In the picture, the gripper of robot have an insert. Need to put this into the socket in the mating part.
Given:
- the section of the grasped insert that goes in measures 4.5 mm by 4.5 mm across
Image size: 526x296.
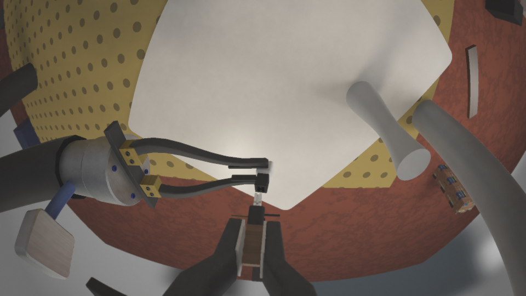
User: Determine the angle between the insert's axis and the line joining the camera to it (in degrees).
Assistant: 52.6 degrees
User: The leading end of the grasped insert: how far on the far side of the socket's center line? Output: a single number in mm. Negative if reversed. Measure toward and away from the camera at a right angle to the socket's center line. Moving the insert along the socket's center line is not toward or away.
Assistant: -2
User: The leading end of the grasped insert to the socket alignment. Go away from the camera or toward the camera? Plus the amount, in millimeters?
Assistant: away, 2 mm
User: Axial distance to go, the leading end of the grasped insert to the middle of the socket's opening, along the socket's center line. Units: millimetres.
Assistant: 7 mm
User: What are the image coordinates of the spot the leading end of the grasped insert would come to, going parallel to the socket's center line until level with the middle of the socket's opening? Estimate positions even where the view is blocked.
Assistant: (260, 186)
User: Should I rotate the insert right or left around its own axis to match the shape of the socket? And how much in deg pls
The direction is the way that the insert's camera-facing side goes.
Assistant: Unclear from this view: somewhere between 39.0 degrees left and 17.0 degrees right. A closer look or another angle would help.
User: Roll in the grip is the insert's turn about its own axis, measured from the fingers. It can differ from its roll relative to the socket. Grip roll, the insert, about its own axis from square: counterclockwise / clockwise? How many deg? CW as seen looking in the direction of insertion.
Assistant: Unclear from this view: somewhere between 30.0 degrees clockwise and 27.0 degrees counterclockwise. A closer look or another angle would help.
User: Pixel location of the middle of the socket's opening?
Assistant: (260, 189)
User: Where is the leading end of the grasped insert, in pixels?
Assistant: (258, 195)
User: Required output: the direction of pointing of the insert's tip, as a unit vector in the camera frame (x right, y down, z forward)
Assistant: [0.07, -0.62, 0.78]
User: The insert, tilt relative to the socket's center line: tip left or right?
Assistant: left
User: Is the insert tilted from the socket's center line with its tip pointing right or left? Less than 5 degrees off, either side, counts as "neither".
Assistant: left
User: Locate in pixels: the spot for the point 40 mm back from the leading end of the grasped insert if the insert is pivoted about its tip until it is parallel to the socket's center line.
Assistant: (243, 253)
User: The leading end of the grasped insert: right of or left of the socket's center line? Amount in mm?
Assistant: 0 mm
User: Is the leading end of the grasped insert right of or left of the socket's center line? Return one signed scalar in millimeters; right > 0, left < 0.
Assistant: 0
